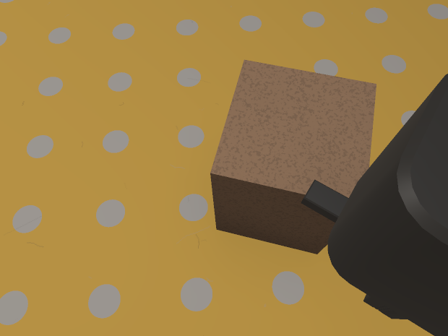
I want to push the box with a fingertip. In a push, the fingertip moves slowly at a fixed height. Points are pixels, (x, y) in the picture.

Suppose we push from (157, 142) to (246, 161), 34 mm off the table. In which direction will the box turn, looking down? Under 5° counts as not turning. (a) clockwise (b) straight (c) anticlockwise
b
